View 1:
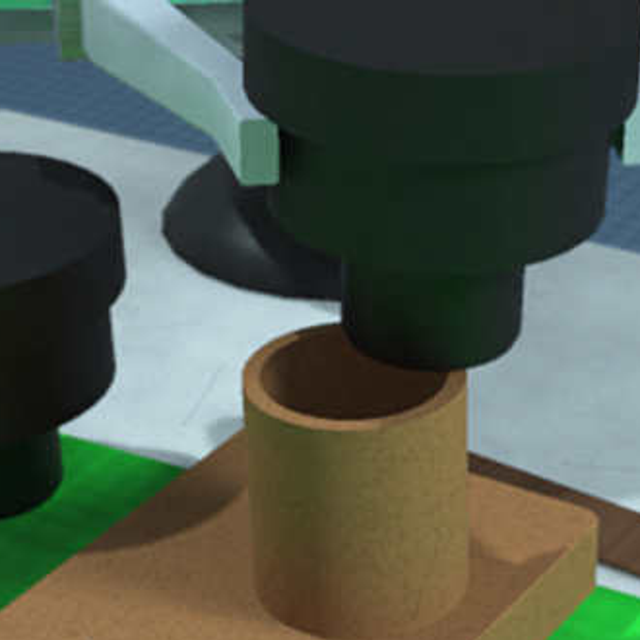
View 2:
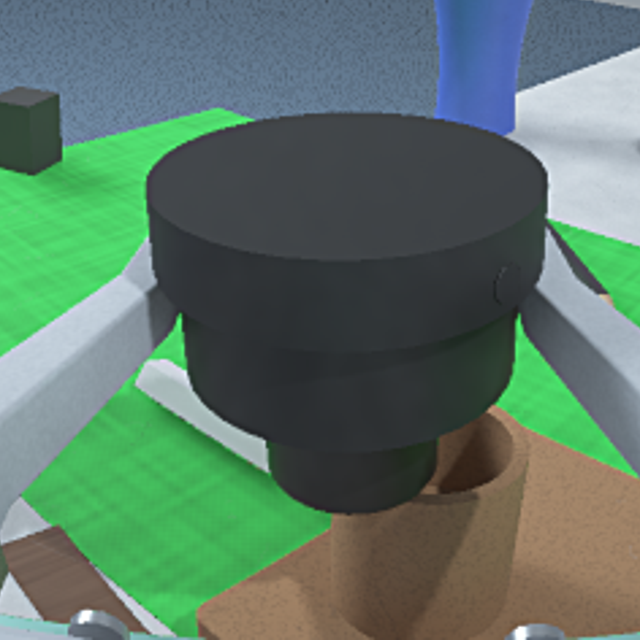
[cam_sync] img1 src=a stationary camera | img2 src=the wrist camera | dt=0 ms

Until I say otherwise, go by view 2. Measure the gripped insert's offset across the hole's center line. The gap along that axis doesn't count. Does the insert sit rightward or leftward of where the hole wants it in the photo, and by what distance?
Leftward, 13.2 mm

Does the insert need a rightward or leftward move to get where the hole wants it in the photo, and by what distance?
Rightward, 13.2 mm

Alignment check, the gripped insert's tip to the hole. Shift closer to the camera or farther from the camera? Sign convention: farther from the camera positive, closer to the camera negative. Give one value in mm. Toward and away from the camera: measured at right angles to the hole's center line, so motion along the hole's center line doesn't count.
9.2

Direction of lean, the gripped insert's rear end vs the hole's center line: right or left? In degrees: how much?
Left, 3°
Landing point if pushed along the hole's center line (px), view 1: [430, 338]
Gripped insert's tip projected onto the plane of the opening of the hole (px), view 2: [352, 469]
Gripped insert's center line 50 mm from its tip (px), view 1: [442, 23]
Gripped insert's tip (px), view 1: [430, 330]
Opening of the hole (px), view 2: [431, 442]
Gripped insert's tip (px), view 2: [352, 463]
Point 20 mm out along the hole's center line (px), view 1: [349, 254]
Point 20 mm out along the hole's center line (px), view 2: [439, 349]
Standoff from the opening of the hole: 1.3 mm
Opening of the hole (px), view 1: [353, 373]
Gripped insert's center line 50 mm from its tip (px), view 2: [347, 194]
